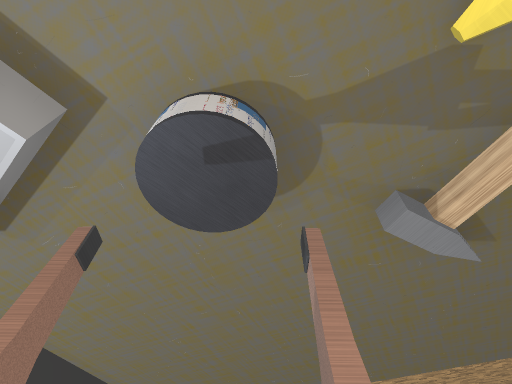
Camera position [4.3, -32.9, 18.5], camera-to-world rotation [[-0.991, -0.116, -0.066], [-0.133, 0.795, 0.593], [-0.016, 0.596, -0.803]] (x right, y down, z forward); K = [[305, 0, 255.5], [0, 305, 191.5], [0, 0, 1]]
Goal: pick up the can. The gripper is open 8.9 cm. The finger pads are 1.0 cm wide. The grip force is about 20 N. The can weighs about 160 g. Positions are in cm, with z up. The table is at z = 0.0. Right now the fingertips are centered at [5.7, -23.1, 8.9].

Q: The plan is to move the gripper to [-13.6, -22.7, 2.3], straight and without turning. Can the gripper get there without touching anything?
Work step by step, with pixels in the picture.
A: Path of the gripper's tip: [199, 234] to [506, 199]
Height above the table: 8.9 cm to 2.3 cm
Nothing is in the way.
Answer: Yes.
